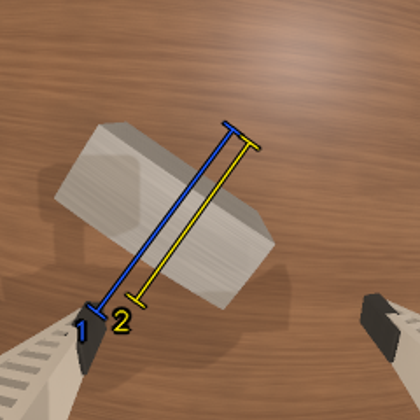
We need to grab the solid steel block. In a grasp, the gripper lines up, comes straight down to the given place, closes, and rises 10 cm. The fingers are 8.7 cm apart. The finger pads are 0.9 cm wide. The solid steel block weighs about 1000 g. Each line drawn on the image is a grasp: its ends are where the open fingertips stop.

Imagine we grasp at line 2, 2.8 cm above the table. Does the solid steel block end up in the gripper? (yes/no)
yes
